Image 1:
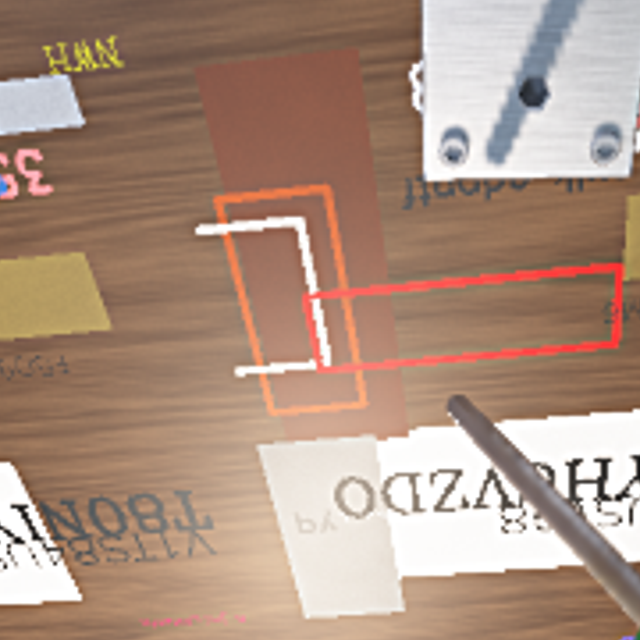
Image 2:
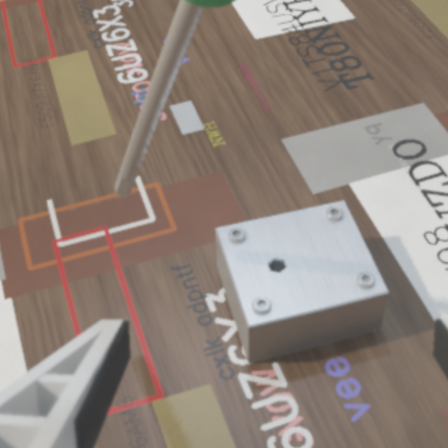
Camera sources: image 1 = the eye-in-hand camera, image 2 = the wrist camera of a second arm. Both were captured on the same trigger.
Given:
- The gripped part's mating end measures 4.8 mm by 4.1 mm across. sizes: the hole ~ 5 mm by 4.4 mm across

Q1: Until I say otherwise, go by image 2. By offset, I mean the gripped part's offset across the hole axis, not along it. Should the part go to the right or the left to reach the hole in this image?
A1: The right
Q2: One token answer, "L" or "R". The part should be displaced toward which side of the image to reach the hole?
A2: R
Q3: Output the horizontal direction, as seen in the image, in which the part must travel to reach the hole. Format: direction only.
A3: right
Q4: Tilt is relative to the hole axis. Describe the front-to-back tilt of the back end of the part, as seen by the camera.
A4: Leaning toward the camera
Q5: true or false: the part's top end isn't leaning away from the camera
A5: true
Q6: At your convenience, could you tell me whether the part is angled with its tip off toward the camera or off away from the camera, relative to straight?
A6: Away
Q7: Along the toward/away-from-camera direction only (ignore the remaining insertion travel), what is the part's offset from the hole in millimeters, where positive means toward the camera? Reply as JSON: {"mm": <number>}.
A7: {"mm": -6}
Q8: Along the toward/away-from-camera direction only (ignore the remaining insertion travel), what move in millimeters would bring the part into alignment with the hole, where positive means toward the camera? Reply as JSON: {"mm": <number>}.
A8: {"mm": 6}
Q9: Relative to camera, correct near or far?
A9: Near
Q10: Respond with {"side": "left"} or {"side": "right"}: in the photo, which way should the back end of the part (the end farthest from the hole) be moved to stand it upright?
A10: {"side": "left"}
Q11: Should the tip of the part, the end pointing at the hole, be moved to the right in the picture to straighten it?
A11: Yes
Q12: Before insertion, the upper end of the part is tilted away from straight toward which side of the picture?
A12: Right
